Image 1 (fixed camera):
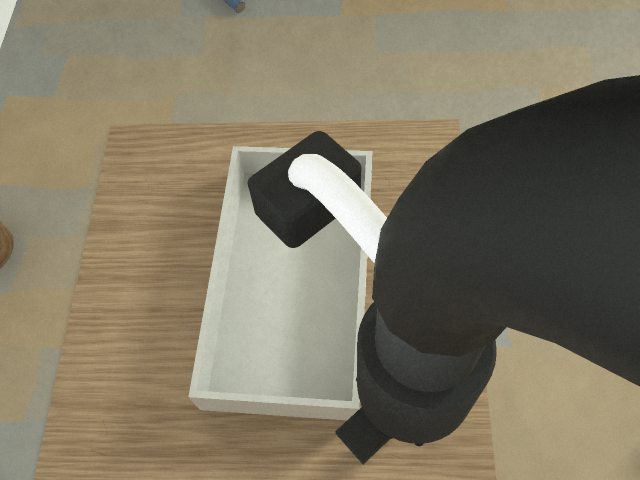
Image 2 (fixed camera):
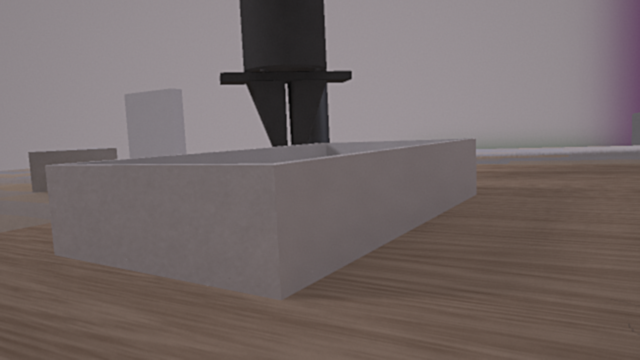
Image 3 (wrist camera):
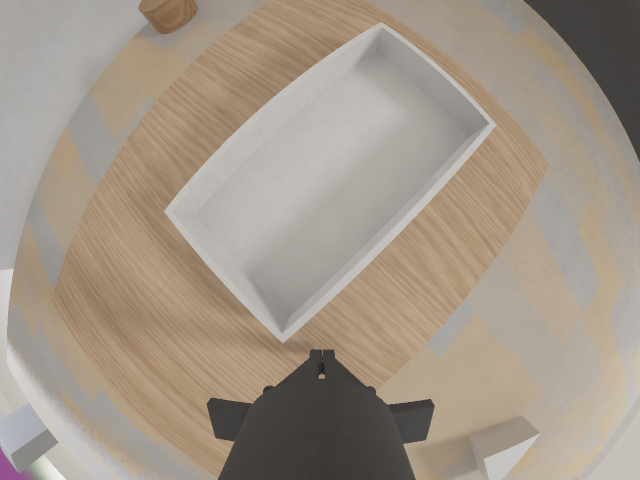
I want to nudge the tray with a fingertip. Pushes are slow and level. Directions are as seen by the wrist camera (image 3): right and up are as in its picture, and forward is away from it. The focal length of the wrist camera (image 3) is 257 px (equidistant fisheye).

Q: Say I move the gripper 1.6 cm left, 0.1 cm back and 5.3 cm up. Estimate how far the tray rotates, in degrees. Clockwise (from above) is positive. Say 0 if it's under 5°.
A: 15
